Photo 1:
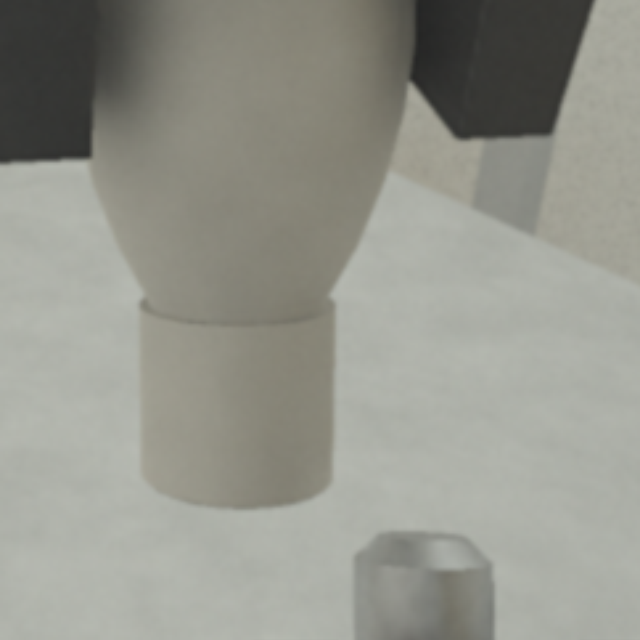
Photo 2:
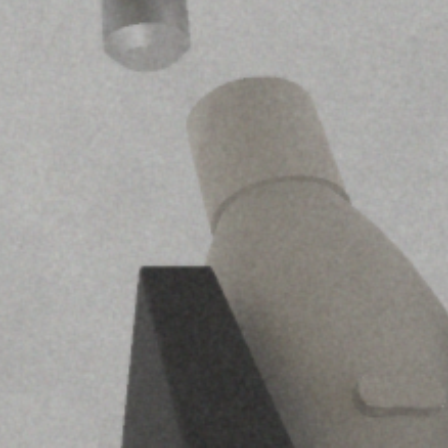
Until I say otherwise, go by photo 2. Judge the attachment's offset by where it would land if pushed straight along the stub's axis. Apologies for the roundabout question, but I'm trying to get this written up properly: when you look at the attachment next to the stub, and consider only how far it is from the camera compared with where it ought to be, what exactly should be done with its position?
Move it closer to the camera

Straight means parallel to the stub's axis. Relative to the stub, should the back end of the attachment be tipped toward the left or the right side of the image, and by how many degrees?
Toward the left side, 7 degrees

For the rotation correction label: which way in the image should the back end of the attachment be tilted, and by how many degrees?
Left, 7°

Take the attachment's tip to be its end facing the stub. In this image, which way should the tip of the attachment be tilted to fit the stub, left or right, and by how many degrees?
Right, 7 degrees

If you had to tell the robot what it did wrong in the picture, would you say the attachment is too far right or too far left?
I'd say it's too far right.

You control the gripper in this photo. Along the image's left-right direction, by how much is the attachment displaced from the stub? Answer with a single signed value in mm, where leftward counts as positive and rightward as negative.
-9.6 mm

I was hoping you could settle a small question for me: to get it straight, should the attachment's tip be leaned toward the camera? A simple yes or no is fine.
Yes

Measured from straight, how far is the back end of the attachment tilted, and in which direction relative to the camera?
14°, toward the camera

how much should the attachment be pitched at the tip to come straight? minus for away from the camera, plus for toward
+14°
